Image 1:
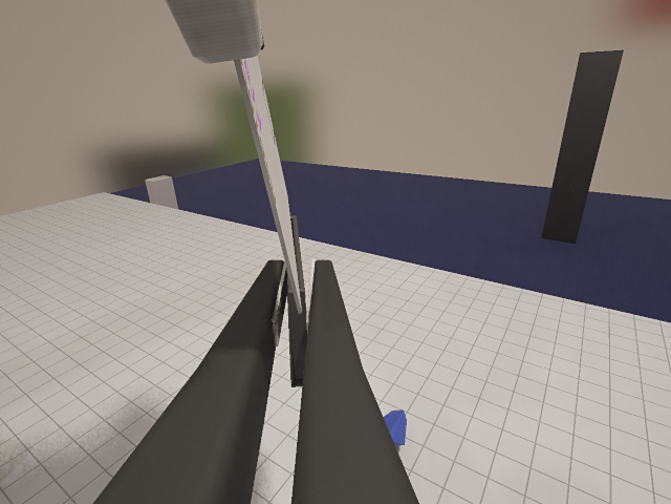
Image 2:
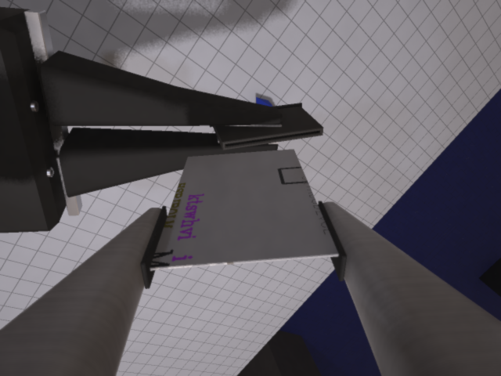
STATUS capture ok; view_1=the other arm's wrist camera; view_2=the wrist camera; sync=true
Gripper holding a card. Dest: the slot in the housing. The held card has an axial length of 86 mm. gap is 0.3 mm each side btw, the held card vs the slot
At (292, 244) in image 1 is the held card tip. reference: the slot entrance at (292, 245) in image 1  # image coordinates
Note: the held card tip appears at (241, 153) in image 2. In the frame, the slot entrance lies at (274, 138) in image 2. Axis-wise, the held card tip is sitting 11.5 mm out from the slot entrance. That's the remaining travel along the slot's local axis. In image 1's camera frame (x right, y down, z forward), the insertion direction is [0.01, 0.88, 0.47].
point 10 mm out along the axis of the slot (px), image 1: (291, 220)
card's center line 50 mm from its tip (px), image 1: (249, 60)
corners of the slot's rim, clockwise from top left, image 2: (227, 144), (319, 131), (318, 133), (227, 146)
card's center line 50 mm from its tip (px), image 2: (242, 201)
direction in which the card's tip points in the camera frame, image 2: [-0.04, -0.44, 0.90]
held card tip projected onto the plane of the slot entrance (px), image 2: (236, 143)
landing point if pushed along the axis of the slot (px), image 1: (294, 277)
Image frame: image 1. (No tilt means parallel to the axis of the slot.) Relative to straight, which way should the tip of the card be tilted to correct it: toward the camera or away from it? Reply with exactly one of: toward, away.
toward
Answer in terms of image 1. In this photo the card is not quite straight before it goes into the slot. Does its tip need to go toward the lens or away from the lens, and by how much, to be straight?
Toward the lens, 12°
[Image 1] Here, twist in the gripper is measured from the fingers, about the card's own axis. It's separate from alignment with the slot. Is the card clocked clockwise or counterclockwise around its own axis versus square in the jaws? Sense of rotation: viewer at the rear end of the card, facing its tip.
counterclockwise
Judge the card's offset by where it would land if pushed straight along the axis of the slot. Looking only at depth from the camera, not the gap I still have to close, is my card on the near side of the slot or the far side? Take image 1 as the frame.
It's on the near side.
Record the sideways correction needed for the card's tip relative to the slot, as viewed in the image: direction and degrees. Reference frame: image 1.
Left, 7°
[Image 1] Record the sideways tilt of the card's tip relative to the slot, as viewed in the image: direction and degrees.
Right, 7°
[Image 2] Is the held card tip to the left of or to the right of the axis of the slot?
left
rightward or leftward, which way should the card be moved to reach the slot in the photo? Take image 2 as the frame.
rightward
